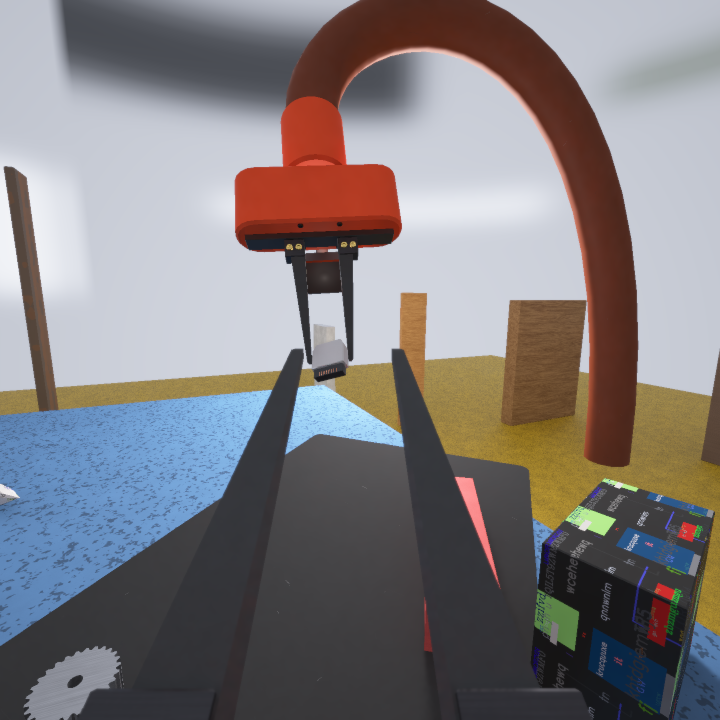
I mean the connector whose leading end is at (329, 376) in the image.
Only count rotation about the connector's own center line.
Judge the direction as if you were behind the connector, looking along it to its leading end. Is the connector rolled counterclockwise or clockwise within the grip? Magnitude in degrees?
24 deg clockwise
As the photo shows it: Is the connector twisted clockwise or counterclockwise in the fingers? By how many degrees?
24 deg counterclockwise
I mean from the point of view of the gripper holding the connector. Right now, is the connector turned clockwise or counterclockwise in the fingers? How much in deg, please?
24 deg clockwise
